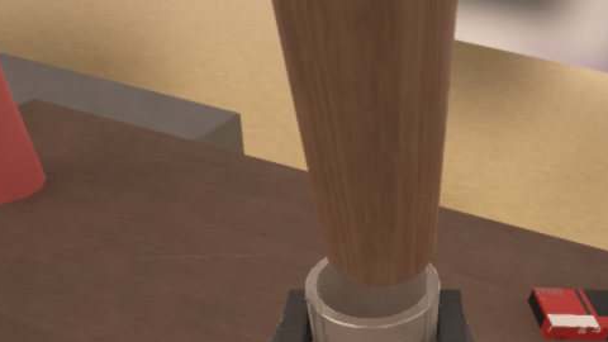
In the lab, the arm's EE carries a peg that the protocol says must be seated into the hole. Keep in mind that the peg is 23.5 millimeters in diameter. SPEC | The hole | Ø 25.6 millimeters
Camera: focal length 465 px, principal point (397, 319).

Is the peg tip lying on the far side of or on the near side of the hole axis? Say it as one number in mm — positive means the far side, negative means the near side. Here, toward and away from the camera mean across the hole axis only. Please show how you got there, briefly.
Tip at (380, 248), hole at (372, 280)
Gap along the axis ≈ 8.6 mm
Pushed straight in, it lands at (381, 280)
Its miss has a component of 0.3 px to the far side
Scale that way ≈ 2.69 px/mm
Offset = 0.3 / 2.69 = 0.1 mm
Final answer: 0.1

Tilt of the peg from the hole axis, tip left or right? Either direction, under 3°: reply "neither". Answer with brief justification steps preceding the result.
Tip at (380, 248)
30 mm back along its center line: (373, 125)
If it were straight, that would be at (376, 102)
The difference has a component of 4.0 px left
At about 6.0 px/mm, that's 4.0 / 6.0 = 0.7 mm
Its rear end leans asin(0.7 / 30) = 1° that way, so its tip points right
Final answer: neither

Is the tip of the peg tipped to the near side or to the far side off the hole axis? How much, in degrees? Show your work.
If it were straight, the peg would be seen about 56° from end-on
It's seen about 41° from end-on
Its rear end leans 56 - 41 = 15° to the near side, so its tip points to the far side
Final answer: far side, 15°
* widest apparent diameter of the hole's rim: 112 px
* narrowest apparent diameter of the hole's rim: 69 px
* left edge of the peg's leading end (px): (335, 250)
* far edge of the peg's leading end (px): (378, 215)
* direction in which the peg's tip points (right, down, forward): [0.01, 0.53, 0.85]
